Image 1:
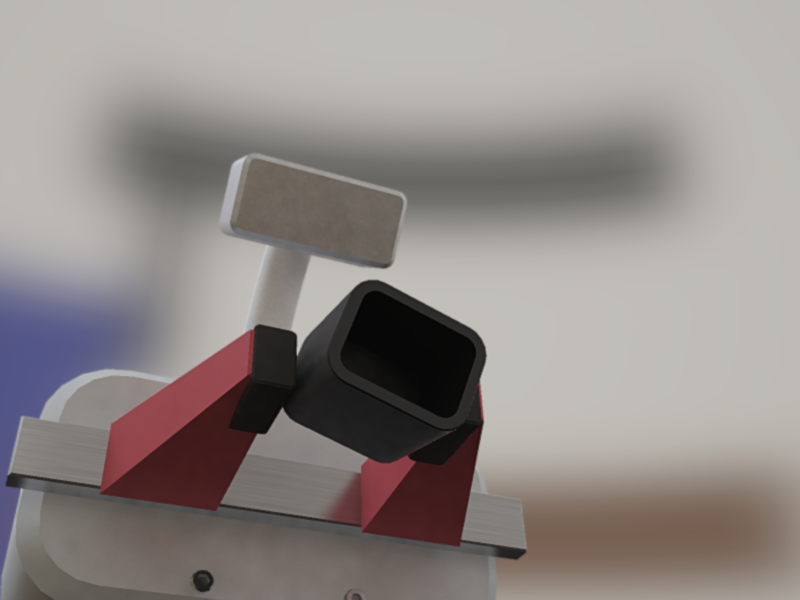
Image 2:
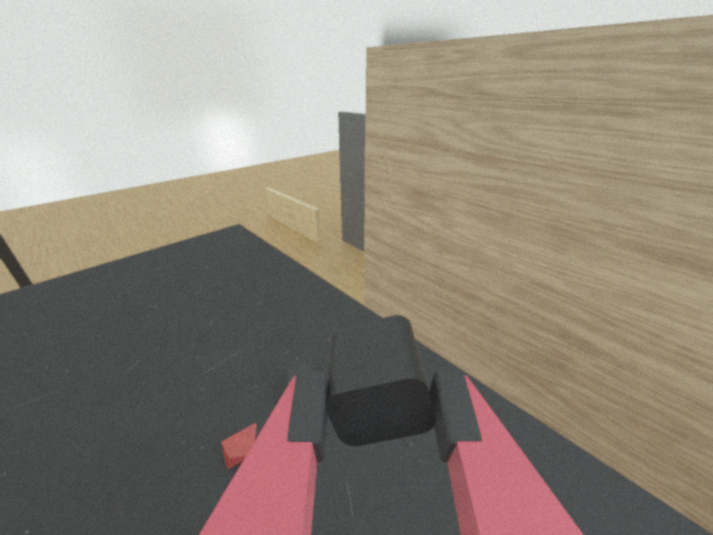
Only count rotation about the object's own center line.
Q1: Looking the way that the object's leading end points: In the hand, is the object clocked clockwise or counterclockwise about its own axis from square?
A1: Counterclockwise

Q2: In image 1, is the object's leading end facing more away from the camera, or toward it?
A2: Toward

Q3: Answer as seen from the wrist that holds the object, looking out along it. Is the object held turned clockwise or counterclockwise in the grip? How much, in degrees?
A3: 16° counterclockwise
